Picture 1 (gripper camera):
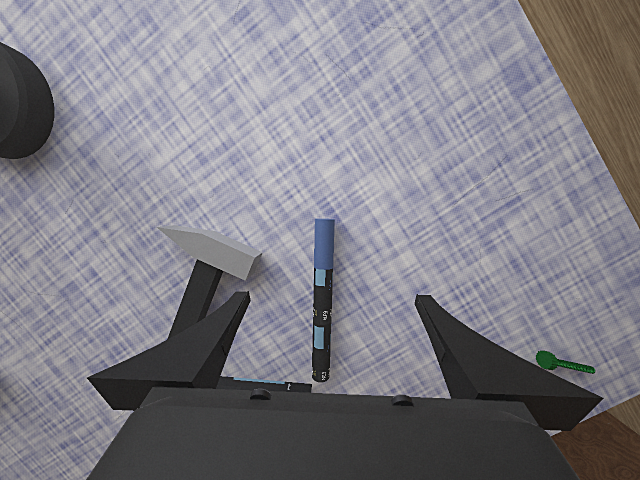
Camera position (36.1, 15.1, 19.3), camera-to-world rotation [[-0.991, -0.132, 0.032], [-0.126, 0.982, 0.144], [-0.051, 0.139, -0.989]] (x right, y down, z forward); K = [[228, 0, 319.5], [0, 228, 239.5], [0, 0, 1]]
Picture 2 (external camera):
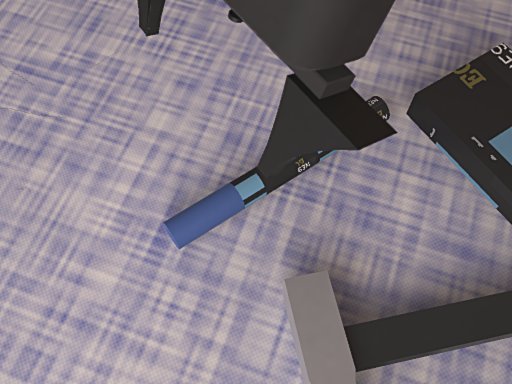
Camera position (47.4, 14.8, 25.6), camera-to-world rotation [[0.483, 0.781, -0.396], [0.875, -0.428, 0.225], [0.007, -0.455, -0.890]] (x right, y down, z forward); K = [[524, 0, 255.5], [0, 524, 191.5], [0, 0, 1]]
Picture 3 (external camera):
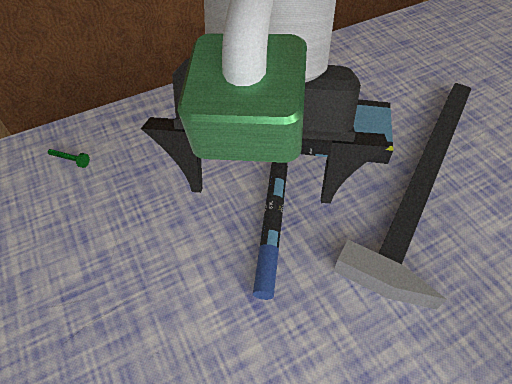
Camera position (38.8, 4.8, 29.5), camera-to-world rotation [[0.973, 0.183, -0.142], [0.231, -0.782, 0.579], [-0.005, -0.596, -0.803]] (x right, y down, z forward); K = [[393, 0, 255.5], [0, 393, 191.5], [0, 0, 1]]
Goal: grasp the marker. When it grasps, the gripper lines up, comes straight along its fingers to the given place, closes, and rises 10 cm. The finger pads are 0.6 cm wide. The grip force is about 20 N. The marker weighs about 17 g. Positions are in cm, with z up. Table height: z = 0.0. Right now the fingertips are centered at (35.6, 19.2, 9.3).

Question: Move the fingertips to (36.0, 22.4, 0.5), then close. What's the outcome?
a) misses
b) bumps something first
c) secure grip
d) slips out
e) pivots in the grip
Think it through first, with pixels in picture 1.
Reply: Open fingertips: (277, 292) and (366, 294)
Their height above the table: 0.5 cm
Way in: clear.
The fingers overlap it by 1.2 cm from their tips.
Width at the pads: 1.5 cm
Once gripped, the pads press on it head-on.
Weight: about 17 g
Center of mass: (322, 300)
The pads can hold that.
Answer: c
